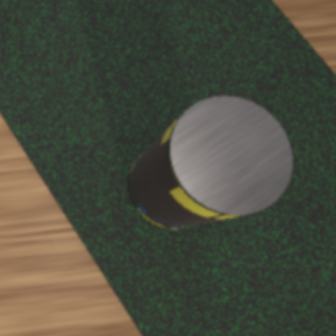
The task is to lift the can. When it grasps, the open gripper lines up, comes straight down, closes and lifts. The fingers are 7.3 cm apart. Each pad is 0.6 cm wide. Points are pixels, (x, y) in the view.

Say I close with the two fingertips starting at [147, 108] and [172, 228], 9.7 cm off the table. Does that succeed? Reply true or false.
false
